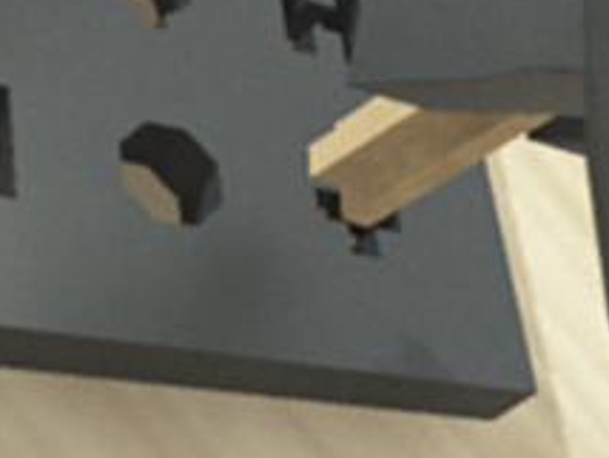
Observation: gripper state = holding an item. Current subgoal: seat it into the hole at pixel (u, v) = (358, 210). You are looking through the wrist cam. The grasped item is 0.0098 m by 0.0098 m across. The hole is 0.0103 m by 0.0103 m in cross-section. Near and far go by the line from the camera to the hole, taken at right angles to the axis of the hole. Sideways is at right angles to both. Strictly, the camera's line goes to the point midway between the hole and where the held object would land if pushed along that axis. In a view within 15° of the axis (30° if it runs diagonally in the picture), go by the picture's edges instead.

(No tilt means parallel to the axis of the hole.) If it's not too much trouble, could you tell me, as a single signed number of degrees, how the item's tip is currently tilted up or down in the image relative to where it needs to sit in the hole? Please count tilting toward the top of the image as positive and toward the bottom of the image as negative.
+5.8°
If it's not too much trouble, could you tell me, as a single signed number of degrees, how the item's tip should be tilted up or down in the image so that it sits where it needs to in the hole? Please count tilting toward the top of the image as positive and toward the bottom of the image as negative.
-5.8°
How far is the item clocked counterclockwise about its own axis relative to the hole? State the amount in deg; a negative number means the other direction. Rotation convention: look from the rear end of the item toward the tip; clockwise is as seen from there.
-2.7
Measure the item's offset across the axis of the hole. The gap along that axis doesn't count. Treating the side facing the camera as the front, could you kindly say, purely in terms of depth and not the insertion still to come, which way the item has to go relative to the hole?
Toward the back
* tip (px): (347, 177)
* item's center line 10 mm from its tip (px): (418, 133)
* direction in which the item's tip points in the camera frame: [-0.70, 0.43, 0.57]
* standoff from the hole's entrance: 9 mm
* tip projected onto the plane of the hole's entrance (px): (295, 220)
